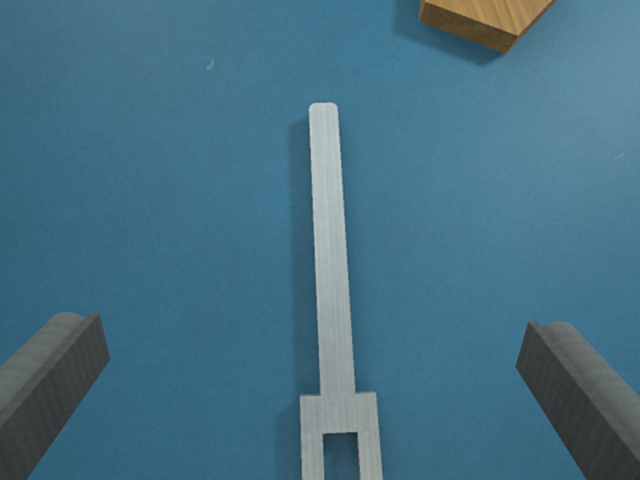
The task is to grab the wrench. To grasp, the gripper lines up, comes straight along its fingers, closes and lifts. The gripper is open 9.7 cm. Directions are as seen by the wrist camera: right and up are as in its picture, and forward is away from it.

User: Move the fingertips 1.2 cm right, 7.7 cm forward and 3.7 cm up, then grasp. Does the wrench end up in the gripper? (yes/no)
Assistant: no
